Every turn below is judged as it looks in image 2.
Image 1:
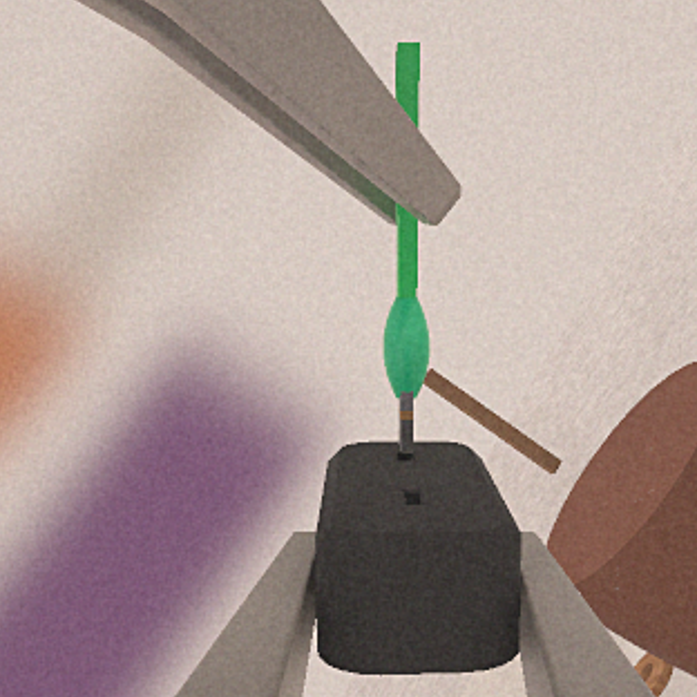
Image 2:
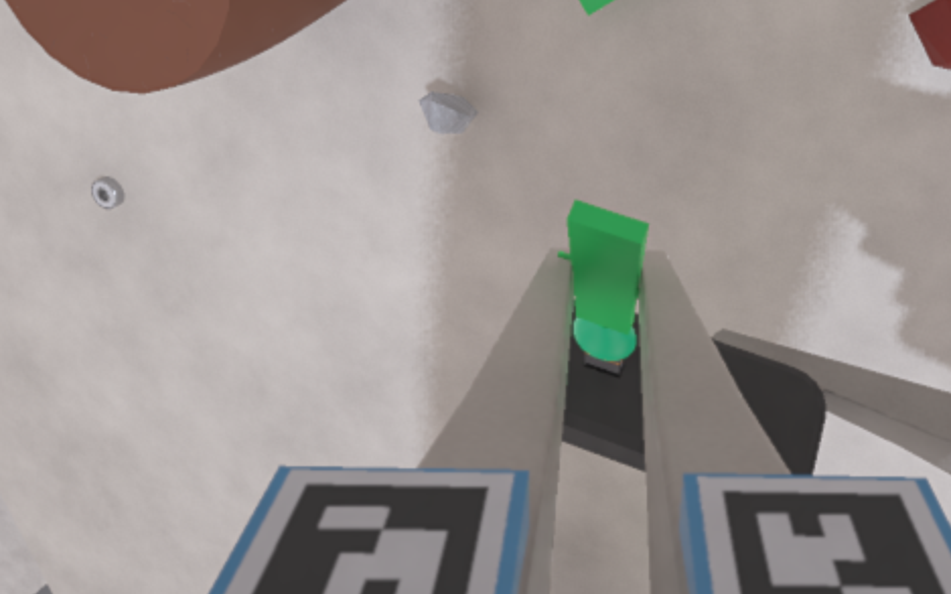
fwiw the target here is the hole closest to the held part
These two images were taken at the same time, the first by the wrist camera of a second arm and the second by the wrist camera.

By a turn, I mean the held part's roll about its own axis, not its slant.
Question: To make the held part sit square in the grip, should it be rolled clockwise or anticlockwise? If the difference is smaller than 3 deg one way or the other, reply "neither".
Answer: anticlockwise

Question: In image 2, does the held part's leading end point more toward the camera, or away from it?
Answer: away

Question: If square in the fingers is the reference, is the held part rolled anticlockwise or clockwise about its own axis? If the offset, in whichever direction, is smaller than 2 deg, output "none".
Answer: clockwise
